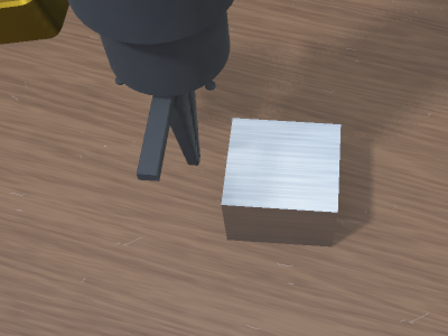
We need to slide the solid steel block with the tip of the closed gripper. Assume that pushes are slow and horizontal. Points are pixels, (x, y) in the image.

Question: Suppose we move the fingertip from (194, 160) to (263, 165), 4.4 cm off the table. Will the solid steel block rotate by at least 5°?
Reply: No.
